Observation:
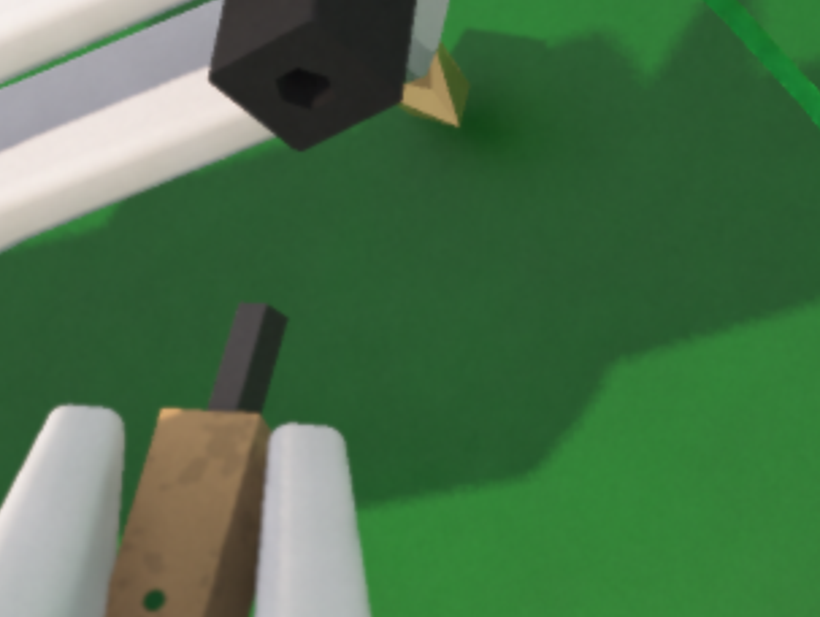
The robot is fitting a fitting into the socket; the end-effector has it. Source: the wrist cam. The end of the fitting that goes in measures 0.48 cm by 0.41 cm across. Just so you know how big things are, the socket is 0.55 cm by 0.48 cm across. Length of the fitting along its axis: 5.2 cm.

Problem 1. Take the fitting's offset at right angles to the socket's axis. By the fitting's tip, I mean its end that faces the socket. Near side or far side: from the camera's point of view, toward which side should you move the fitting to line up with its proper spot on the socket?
Far side
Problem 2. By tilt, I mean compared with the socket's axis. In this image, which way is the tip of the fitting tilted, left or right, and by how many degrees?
Right, 5.3 degrees
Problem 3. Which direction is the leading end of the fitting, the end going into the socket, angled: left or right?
right
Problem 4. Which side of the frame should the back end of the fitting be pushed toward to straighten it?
Right
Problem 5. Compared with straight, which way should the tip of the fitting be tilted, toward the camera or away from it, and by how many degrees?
Away from the camera, 7.1°
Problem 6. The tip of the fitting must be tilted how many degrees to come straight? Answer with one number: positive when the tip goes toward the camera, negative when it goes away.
-7.1°
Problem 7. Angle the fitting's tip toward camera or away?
away
